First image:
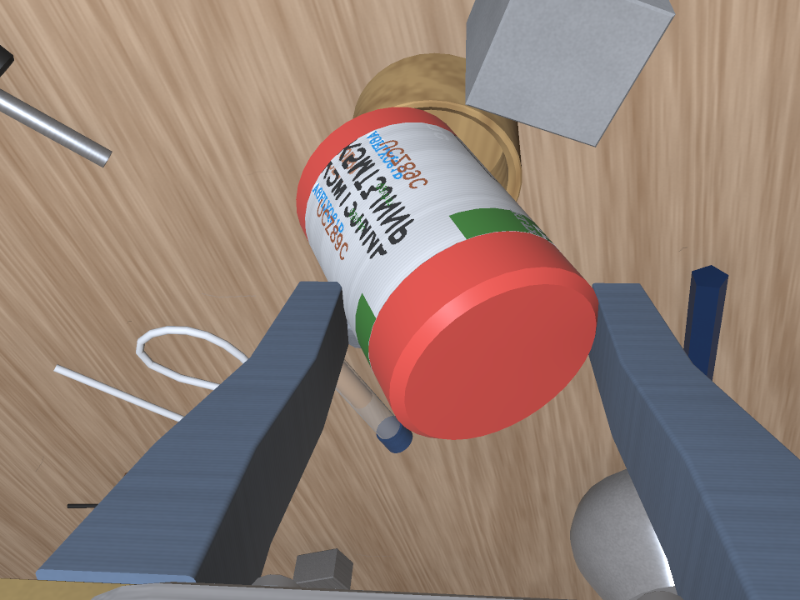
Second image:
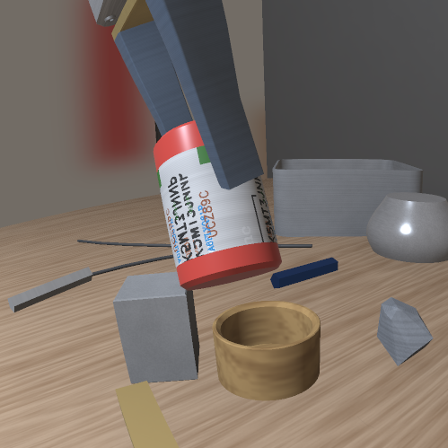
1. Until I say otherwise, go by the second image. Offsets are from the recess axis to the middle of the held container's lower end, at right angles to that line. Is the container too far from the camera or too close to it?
Too close to the camera, by 17.4 mm.

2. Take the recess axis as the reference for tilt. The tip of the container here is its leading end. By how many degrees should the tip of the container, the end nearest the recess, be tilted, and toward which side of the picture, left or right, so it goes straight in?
10° to the left

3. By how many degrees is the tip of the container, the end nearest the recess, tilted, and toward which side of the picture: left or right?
10° to the right

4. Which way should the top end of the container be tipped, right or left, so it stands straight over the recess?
It should be tipped right.

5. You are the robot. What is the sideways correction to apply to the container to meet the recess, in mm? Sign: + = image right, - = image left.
+13.5 mm

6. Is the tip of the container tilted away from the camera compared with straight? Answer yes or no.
no
